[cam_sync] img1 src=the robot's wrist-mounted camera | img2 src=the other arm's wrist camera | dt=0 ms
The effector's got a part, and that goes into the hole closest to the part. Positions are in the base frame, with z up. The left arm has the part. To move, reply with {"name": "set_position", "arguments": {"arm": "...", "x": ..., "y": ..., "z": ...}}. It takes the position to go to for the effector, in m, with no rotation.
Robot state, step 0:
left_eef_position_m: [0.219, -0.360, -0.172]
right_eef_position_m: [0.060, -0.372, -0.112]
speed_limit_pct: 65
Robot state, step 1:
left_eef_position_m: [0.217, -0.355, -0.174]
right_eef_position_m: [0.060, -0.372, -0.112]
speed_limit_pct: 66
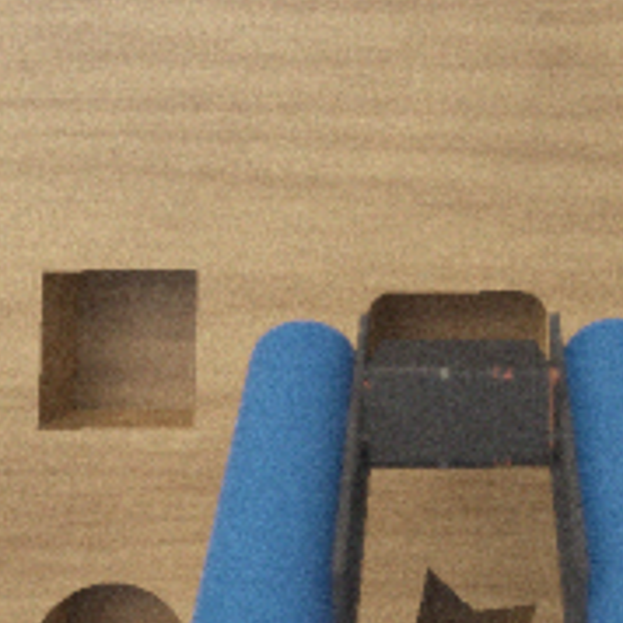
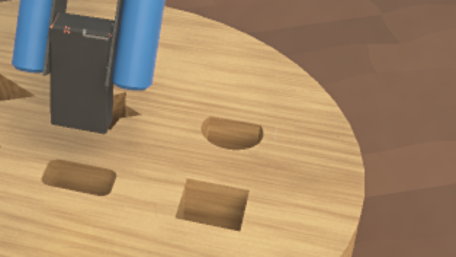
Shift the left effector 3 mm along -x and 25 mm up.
{"name": "set_position", "arguments": {"arm": "left", "x": 0.214, "y": -0.355, "z": -0.149}}
